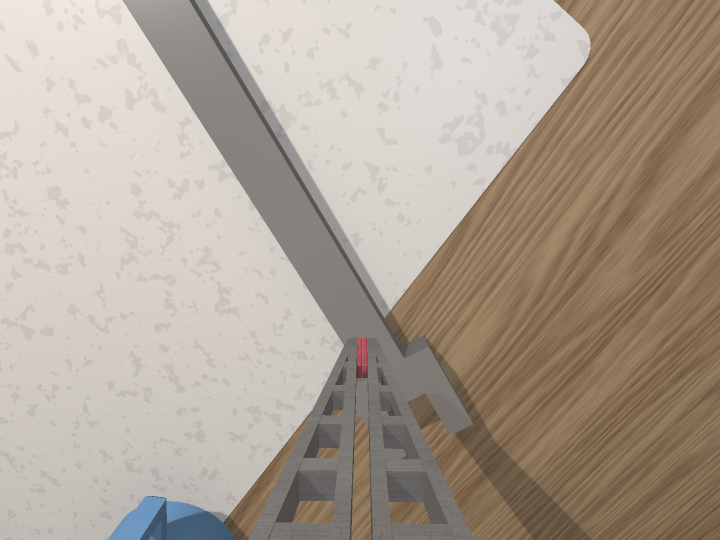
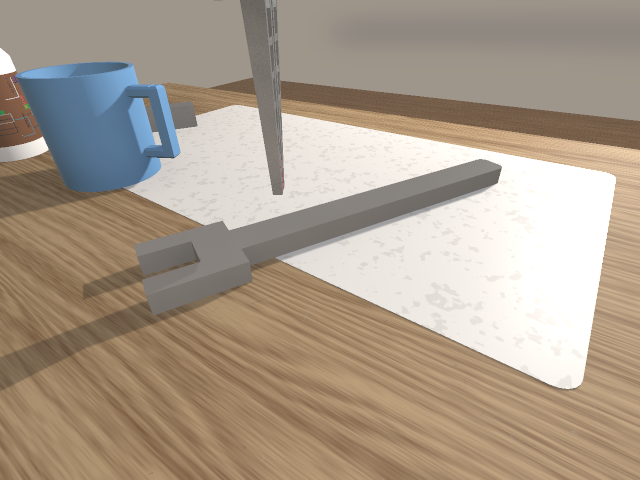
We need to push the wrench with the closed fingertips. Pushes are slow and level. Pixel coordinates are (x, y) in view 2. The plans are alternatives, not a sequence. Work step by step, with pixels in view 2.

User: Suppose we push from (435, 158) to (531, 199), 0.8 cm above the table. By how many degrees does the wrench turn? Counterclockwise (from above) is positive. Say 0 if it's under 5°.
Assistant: Center of mass: (338, 217)
Looking along the push, its line passes 13.3 cm left of the center of mass.
Pushing on the left turns it clockwise.
Answer: -20

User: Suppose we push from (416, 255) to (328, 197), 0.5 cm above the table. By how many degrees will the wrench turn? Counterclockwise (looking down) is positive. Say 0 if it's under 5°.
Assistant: Center of mass: (338, 217)
Looking along the push, its line passes 1.2 cm right of the center of mass.
Pushing on the right turns it counterclockwise.
Answer: 22
